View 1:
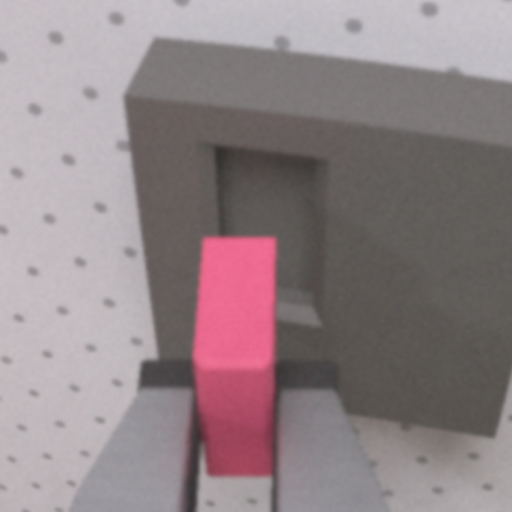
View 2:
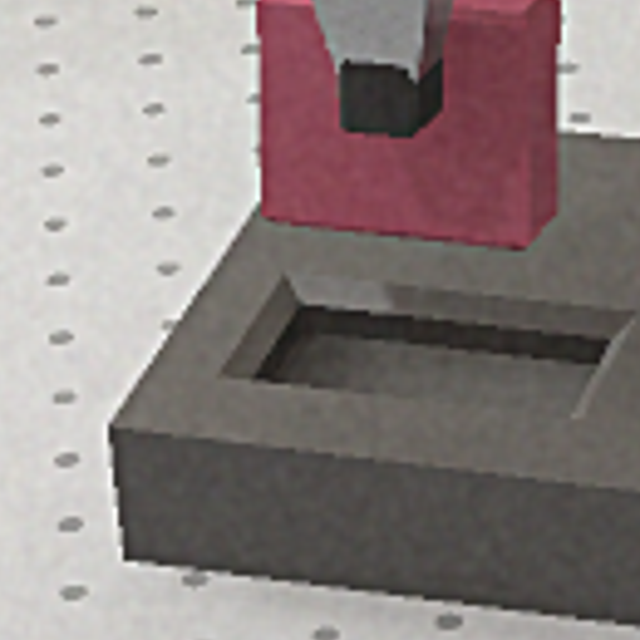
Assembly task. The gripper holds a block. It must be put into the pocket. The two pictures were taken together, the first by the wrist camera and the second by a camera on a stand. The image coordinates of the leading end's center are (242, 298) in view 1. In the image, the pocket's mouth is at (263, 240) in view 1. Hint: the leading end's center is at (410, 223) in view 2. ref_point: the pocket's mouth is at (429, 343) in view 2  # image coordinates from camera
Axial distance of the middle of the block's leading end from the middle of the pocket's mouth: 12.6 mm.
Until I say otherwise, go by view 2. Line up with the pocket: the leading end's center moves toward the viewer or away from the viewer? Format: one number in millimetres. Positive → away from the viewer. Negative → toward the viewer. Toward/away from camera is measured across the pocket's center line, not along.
-0.2
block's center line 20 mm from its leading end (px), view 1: (236, 414)
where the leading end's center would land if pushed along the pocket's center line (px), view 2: (420, 343)
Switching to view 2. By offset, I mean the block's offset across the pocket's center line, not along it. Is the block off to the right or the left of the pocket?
It's off to the left.
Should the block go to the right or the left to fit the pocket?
It should go to the right.
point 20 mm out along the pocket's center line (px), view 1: (230, 342)
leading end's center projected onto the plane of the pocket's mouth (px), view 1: (262, 236)
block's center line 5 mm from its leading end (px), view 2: (410, 171)
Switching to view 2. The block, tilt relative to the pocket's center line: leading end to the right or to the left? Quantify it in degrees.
left, 4 degrees
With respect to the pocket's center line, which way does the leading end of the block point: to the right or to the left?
left
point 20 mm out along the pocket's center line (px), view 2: (414, 153)
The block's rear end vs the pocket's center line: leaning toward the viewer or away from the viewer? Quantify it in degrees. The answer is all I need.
away, 11 degrees
